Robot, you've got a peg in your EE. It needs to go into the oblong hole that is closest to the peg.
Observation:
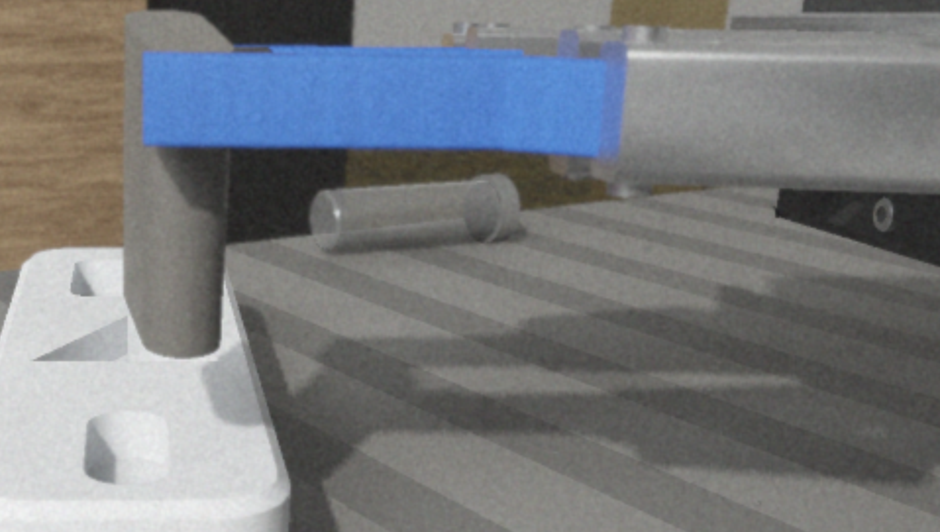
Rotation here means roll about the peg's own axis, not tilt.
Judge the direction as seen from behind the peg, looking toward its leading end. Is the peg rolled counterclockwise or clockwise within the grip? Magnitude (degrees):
counterclockwise, 9°
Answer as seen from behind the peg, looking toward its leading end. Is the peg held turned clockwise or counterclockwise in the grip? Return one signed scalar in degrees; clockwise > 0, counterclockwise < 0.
-9
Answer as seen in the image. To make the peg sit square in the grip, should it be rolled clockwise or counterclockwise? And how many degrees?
clockwise, 9°
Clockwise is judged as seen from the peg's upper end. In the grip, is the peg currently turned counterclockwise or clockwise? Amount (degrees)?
counterclockwise, 9°
